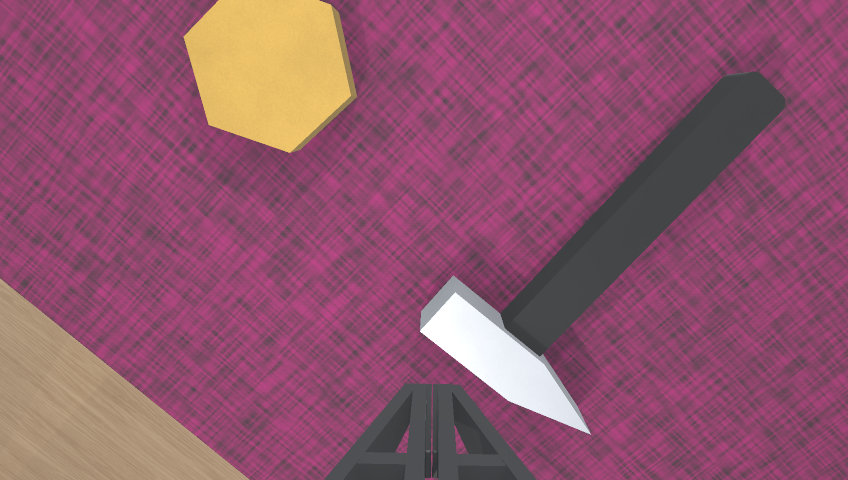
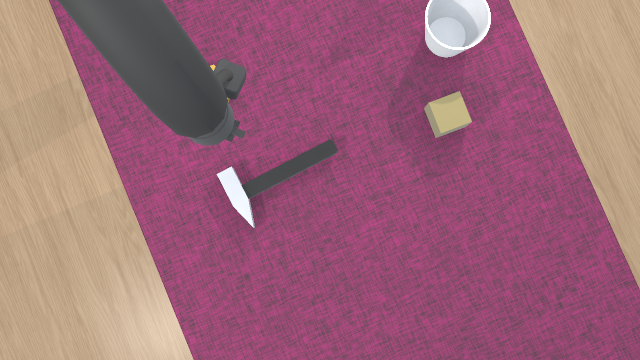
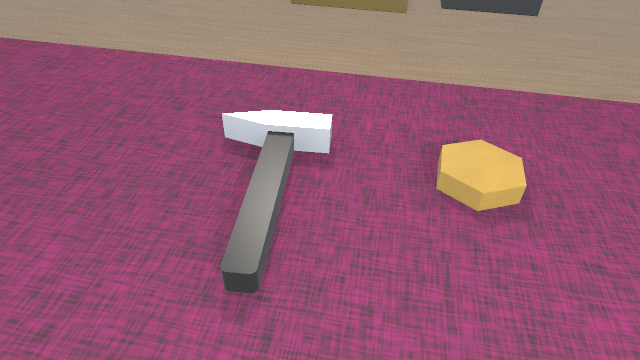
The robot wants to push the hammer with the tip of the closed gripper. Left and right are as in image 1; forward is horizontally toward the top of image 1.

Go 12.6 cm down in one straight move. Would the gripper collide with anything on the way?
No
